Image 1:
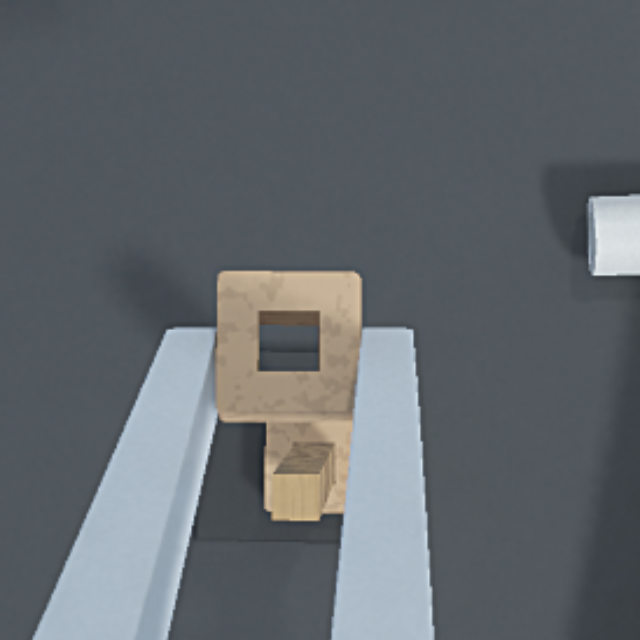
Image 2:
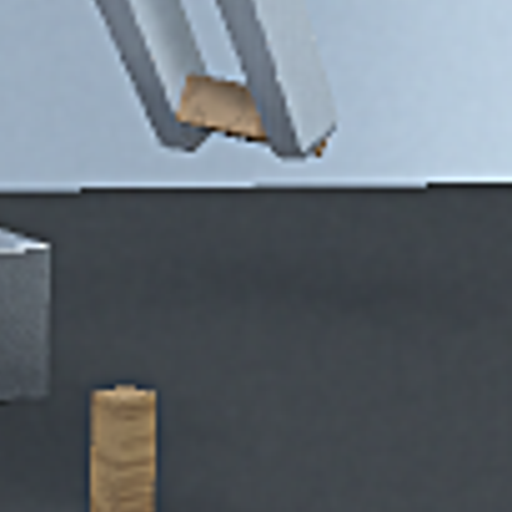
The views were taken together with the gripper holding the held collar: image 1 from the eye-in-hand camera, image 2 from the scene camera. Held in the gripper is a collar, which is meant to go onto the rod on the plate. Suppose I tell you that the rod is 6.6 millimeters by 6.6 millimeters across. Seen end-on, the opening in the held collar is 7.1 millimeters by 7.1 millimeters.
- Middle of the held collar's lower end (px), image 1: [289, 354]
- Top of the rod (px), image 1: [295, 497]
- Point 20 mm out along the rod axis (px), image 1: [283, 520]
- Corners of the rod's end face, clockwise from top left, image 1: [272, 473], [319, 474], [318, 520], [272, 519]
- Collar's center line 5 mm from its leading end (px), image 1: [289, 345]
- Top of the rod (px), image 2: [124, 393]
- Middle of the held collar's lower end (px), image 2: [248, 138]
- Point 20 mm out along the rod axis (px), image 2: [127, 257]
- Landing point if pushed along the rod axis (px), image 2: [239, 374]
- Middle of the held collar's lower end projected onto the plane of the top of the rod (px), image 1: [310, 341]

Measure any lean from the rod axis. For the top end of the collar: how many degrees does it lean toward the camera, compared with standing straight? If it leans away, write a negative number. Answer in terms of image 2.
-8°

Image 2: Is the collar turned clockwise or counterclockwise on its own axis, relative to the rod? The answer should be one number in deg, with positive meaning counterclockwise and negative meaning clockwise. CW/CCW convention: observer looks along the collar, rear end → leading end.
1

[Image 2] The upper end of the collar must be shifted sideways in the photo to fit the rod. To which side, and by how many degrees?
Left, 14°

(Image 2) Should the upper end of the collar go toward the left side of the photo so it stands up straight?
Yes

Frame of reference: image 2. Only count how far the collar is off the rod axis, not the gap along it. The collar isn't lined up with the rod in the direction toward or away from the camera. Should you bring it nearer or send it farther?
Nearer

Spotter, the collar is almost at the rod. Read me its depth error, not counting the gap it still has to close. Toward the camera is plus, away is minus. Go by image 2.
-15 mm
